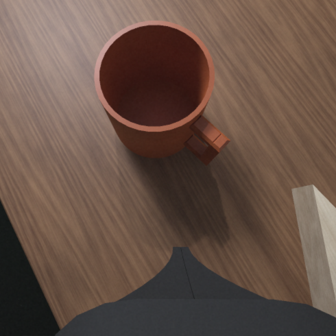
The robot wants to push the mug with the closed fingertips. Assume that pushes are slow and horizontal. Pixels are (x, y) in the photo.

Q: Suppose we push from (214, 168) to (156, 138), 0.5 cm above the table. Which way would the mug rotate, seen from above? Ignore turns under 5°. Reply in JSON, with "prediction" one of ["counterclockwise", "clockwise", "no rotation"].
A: {"prediction": "clockwise"}
